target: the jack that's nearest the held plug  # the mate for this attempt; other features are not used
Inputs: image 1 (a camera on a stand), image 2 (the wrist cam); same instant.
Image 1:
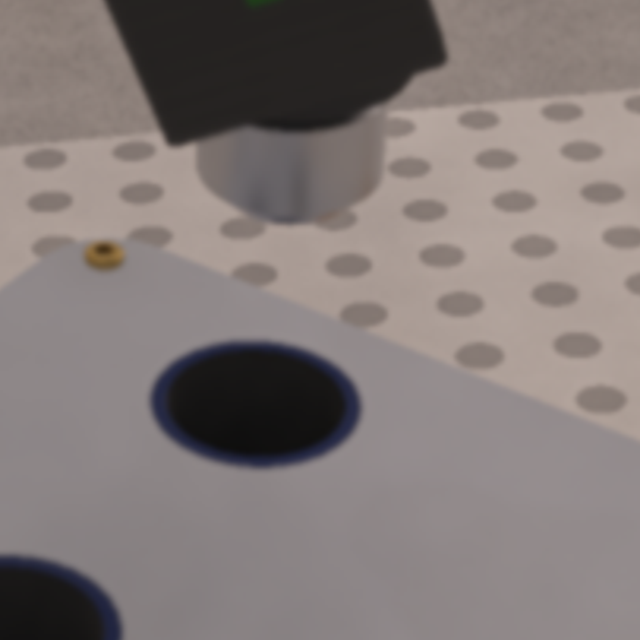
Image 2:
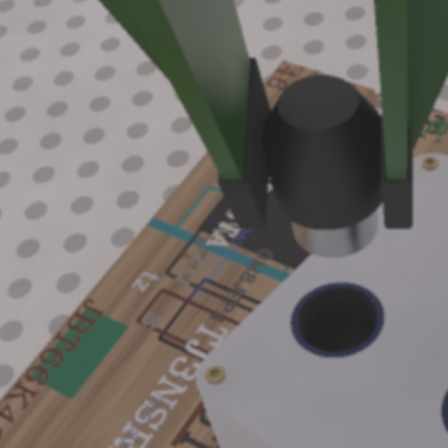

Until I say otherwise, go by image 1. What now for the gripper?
Shift the held plug 2.2 mm left and 2.3 mm away from the camera. Then push it straight in.
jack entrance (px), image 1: [256, 402]
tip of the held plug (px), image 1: [290, 189]
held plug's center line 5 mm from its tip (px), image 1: [290, 143]
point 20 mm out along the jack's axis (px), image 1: [264, 235]
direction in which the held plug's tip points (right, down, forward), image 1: [-0.08, 0.78, 0.62]
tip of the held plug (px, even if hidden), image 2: [337, 232]
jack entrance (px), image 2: [337, 318]
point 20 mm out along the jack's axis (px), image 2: [328, 261]
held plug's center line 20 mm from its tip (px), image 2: [327, 165]
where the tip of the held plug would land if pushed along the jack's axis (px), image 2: [348, 311]
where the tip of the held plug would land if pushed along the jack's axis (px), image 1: [277, 417]

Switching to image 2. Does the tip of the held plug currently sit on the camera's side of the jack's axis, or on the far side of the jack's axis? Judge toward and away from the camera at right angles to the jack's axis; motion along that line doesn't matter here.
far side

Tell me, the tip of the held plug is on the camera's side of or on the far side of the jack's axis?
far side
